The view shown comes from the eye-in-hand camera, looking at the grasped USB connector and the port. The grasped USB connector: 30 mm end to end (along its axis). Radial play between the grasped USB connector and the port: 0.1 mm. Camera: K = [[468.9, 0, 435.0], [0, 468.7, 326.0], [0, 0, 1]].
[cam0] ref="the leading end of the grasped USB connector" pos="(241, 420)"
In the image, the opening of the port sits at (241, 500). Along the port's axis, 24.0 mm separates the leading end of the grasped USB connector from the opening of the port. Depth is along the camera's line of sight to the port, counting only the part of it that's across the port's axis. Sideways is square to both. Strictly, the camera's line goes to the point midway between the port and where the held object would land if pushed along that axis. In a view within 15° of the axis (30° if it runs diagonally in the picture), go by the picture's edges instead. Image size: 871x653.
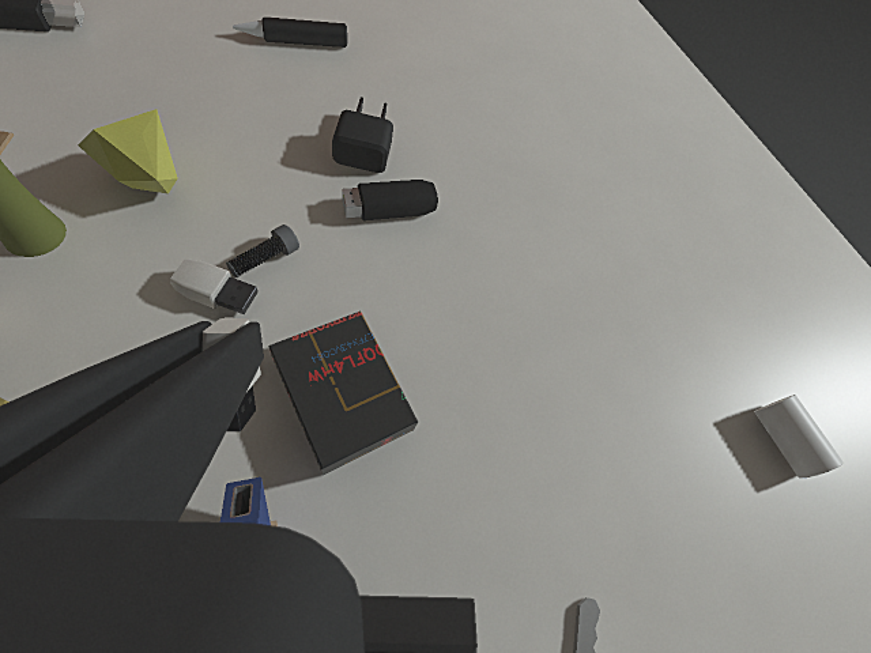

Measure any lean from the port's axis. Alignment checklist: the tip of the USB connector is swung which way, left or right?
left

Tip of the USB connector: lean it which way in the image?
Right

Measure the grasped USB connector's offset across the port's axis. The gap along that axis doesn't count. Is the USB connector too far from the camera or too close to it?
Too far from the camera, by 6 mm.

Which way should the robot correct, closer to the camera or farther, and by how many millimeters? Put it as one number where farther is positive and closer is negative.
-6 mm

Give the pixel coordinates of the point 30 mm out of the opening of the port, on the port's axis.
(223, 418)

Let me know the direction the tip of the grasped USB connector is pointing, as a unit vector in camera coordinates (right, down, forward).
[-0.01, 0.94, 0.35]

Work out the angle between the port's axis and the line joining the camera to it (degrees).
49.3 degrees

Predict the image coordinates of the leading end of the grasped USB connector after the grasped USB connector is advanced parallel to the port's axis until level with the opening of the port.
(254, 483)

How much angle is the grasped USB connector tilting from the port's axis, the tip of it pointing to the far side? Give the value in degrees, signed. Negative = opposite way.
-2.8

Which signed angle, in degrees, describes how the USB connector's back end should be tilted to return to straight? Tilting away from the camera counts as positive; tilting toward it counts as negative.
-2.8°

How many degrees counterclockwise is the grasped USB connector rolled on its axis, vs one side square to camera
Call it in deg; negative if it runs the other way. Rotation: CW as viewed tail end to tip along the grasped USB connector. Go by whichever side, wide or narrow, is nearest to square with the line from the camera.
-26.2

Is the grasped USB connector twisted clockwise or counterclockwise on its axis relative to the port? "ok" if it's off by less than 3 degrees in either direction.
Clockwise

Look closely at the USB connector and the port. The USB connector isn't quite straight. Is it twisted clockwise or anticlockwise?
clockwise

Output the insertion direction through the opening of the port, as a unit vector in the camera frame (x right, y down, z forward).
[0.00, 0.91, 0.41]
